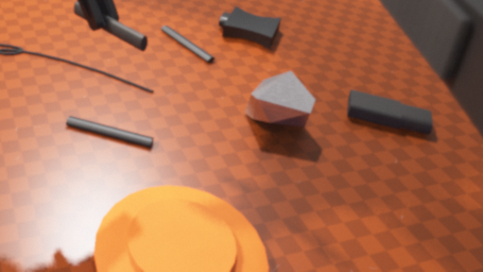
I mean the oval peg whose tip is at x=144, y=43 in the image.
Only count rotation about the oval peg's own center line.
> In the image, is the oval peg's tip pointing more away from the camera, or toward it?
toward
